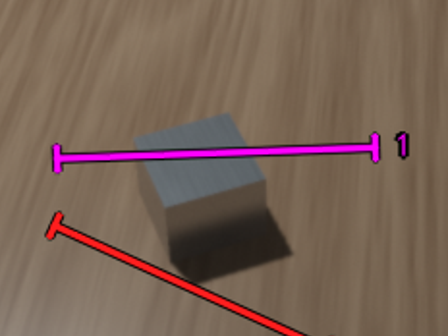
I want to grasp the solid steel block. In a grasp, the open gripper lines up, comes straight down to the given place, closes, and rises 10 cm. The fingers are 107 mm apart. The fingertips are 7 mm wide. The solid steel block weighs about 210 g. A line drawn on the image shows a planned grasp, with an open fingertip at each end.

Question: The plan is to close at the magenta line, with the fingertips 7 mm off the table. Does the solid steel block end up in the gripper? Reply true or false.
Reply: false
